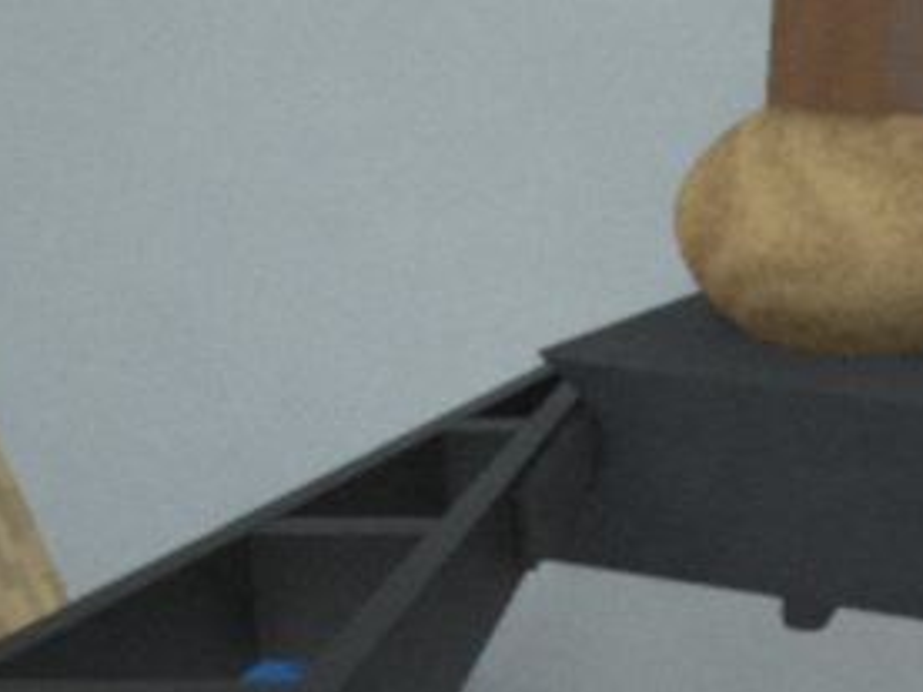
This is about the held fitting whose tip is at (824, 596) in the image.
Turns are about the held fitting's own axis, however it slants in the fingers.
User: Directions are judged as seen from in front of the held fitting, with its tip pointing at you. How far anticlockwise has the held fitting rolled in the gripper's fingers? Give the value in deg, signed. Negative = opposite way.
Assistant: 13

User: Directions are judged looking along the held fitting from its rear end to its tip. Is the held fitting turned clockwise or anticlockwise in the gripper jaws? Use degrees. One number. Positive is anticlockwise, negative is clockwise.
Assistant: -13

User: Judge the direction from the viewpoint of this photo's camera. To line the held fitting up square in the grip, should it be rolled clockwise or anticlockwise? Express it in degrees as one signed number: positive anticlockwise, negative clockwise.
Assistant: 13

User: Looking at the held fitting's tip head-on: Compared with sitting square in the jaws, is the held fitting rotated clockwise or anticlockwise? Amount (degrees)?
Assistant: 13° anticlockwise
